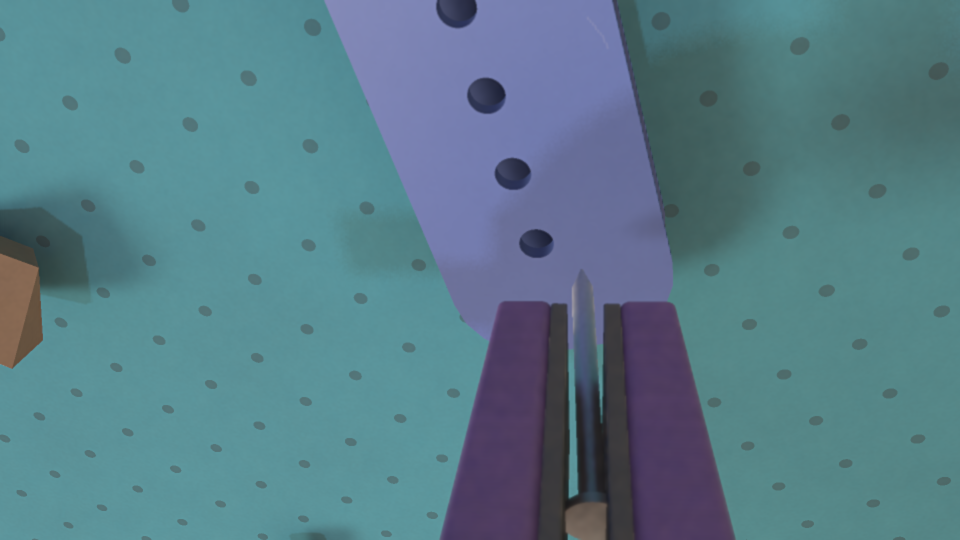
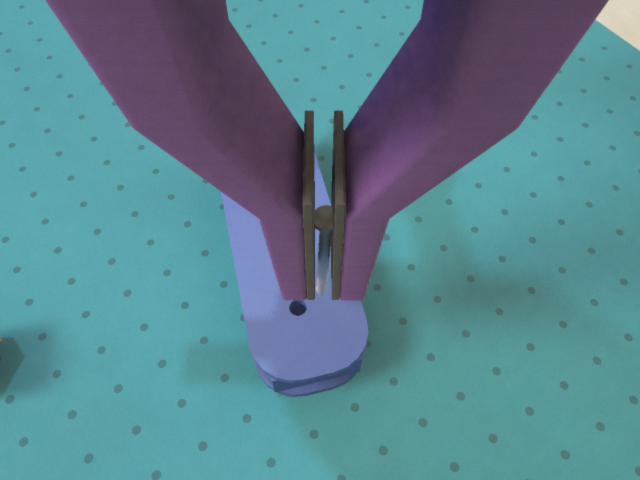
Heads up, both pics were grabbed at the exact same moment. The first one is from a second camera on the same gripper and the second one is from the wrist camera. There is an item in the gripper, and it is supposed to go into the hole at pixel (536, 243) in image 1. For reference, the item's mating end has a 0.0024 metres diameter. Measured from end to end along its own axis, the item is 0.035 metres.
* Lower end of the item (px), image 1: (581, 270)
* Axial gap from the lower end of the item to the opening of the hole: 6.1 mm
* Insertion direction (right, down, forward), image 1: [0.10, -0.58, 0.81]
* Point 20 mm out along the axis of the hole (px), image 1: (527, 350)
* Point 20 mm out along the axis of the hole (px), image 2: (294, 269)

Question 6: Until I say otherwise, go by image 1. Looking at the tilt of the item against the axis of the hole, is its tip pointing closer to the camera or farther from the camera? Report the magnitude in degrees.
Closer, 1.3 deg
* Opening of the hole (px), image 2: (297, 307)
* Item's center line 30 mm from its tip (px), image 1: (591, 477)
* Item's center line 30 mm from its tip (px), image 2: (325, 230)
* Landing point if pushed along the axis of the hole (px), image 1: (581, 241)

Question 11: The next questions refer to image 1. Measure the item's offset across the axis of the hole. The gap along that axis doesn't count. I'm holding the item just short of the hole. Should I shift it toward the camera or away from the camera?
I should shift it away from the camera.
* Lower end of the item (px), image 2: (320, 295)
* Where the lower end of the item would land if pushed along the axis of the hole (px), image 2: (320, 306)

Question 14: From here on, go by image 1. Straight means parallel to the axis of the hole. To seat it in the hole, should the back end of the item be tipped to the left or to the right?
left

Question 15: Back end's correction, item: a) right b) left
b

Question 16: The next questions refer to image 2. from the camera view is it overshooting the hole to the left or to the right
to the right

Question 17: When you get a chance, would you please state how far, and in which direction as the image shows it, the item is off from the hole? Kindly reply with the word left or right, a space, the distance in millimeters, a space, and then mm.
right 5.6 mm

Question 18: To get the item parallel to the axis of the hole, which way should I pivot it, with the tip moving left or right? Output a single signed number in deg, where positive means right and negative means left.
1.7
